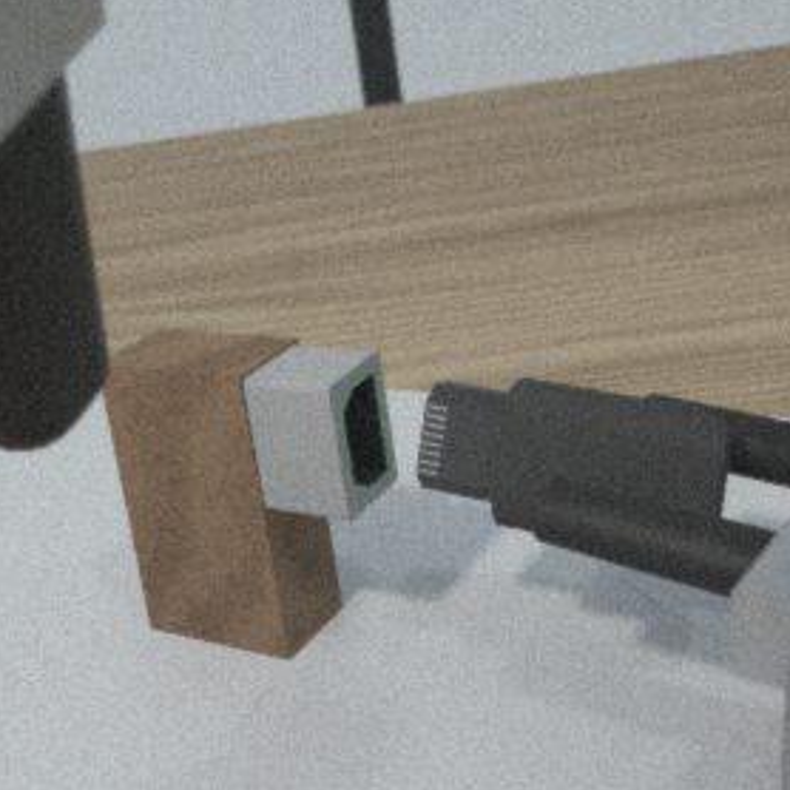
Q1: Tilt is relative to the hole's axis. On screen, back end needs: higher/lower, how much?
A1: Higher, 5°
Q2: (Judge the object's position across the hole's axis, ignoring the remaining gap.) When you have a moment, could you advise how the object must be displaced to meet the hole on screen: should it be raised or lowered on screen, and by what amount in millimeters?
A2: Lowered, 1 mm
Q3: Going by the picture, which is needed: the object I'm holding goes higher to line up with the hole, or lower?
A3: lower
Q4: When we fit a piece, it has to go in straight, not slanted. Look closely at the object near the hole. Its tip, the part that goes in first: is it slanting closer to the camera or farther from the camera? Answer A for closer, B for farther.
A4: A
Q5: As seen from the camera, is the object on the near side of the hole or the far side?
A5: far
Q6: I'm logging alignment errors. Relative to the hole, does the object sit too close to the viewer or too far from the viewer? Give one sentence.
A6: It sits too far from the viewer.
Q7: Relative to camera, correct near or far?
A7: Near
